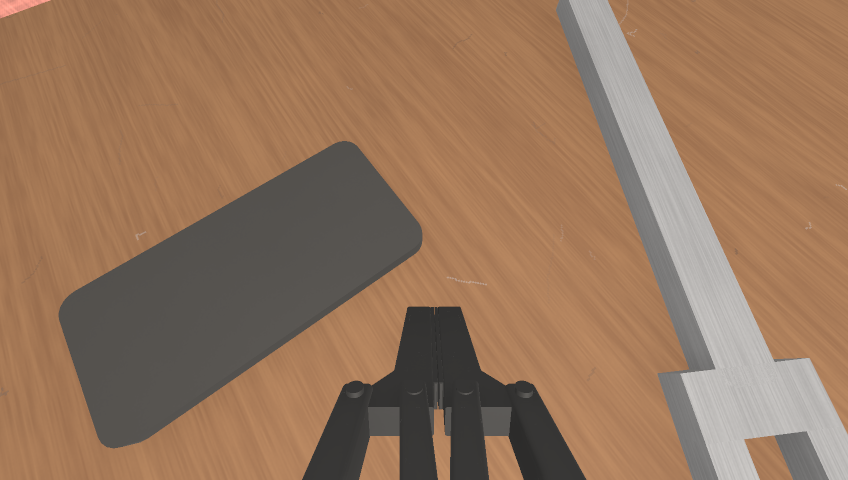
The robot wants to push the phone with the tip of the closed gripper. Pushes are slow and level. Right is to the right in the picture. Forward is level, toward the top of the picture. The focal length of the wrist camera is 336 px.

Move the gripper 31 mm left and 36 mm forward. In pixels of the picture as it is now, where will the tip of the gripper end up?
(362, 234)

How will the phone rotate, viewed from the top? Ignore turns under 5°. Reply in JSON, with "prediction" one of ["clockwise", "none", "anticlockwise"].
{"prediction": "anticlockwise"}

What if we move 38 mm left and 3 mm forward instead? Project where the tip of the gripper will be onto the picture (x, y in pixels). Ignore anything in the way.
(339, 310)

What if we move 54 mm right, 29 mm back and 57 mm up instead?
(703, 415)
